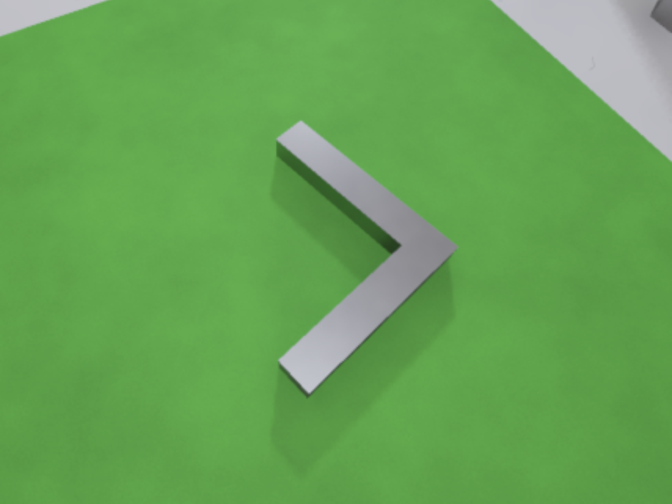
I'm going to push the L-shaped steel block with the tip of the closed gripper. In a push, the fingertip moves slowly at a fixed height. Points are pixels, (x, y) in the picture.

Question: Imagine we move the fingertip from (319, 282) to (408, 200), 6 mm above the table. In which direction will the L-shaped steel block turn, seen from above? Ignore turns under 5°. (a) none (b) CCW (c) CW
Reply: a
